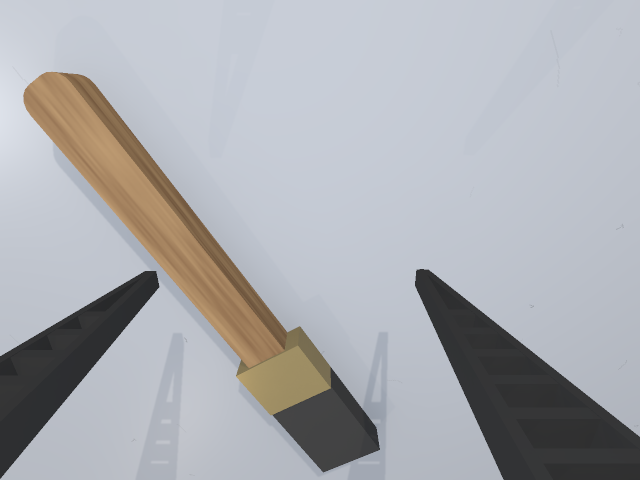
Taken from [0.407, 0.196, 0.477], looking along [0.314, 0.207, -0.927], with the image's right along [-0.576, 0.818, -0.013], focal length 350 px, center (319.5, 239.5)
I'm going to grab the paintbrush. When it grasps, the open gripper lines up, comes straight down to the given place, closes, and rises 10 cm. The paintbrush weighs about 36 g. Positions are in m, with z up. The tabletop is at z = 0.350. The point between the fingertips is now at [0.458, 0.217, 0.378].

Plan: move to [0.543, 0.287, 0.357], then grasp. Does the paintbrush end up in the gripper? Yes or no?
No
